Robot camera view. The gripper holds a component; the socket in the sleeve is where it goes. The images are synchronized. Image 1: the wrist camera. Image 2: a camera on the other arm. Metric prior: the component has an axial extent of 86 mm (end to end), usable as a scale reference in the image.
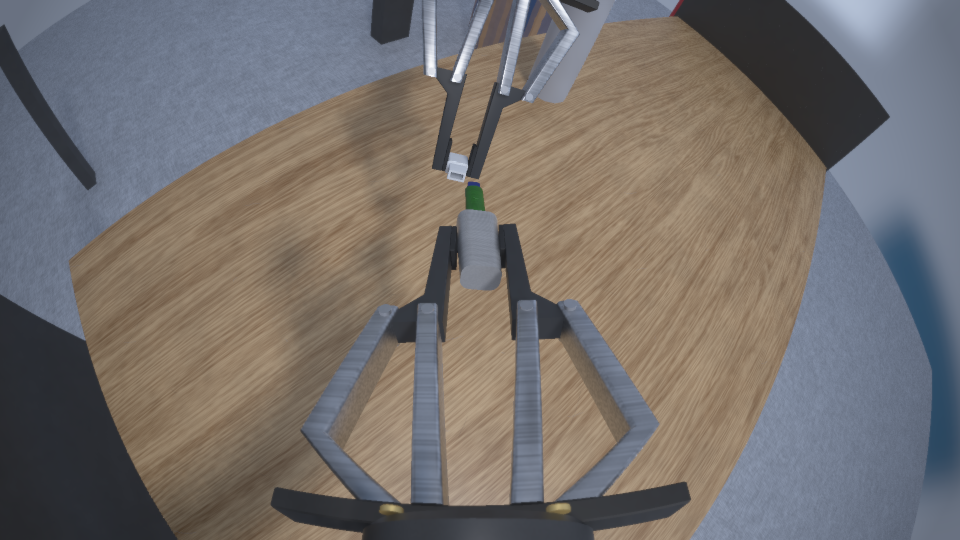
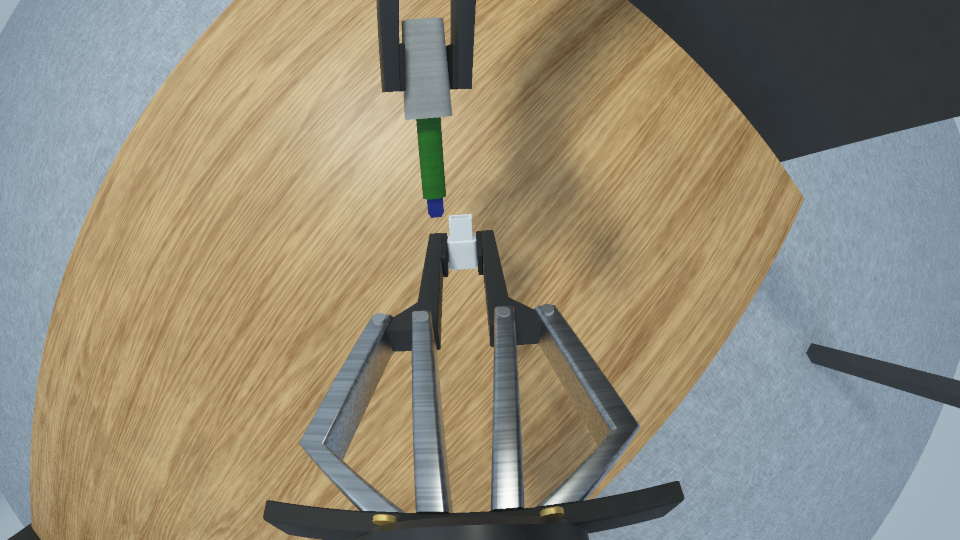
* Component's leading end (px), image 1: (473, 183)
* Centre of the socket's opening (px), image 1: (456, 176)
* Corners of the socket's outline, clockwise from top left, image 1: (450, 172), (463, 174), (462, 180), (449, 177)
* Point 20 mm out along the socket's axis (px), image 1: (456, 191)
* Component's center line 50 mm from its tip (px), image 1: (477, 229)
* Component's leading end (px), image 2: (436, 216)
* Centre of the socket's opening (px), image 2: (460, 217)
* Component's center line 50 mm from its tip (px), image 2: (427, 104)
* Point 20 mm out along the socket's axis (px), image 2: (457, 173)
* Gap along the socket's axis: 0.1 mm
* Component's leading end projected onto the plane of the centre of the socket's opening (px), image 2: (436, 217)
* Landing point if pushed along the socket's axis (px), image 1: (473, 183)
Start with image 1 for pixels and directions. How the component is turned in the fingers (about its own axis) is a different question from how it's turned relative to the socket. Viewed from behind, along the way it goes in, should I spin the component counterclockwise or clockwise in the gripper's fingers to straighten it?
counterclockwise
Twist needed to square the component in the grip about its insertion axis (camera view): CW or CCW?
CCW
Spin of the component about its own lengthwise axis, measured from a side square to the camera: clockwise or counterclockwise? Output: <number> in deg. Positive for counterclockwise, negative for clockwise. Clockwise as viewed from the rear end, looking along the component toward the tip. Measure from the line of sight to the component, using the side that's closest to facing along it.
-13
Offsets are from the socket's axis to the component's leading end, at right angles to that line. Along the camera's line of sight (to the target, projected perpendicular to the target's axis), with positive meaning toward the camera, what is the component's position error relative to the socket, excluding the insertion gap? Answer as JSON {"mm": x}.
{"mm": -5.0}
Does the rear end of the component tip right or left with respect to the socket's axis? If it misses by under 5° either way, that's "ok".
ok
